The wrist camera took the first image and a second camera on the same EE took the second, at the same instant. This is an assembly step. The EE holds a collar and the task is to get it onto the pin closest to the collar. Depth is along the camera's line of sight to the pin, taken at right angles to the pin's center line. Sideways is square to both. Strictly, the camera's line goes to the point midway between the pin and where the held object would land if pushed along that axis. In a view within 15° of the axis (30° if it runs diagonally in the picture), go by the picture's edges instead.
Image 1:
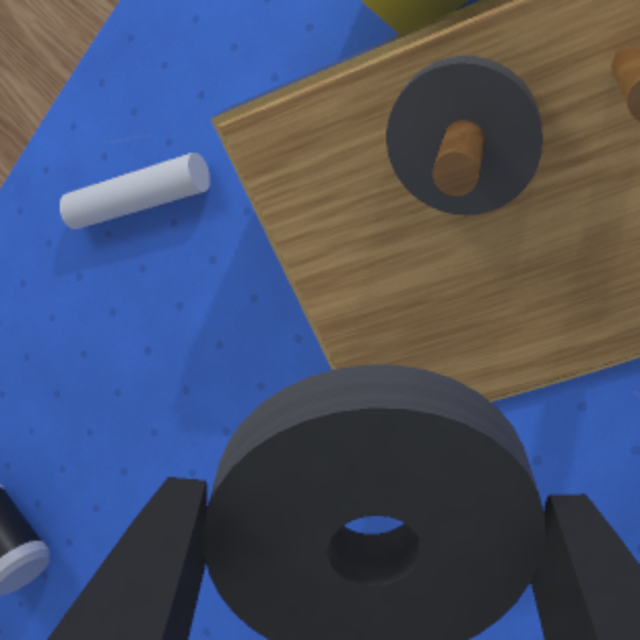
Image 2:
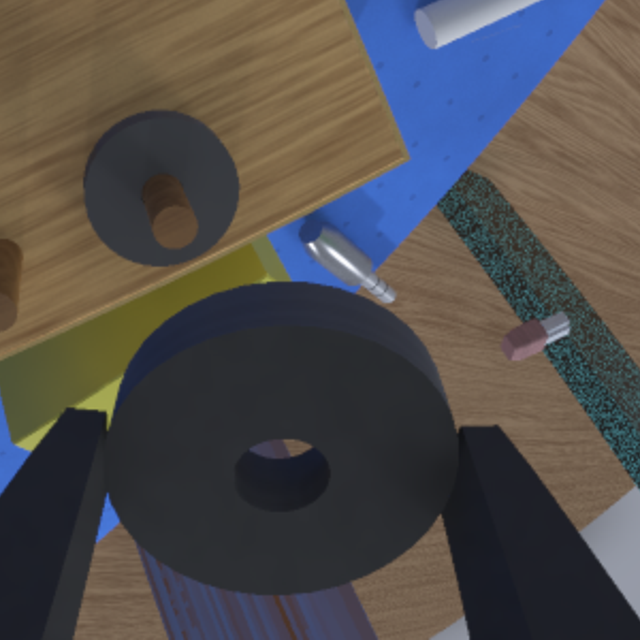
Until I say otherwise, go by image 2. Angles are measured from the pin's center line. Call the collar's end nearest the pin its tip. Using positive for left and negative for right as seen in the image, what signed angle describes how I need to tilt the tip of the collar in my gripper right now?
12°
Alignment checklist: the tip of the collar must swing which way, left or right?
left
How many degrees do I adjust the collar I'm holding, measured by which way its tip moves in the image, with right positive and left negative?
-12°
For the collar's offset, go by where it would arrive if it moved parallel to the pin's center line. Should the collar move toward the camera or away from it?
away
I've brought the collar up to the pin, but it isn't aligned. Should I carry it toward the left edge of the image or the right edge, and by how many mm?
The left edge, 3.2 mm
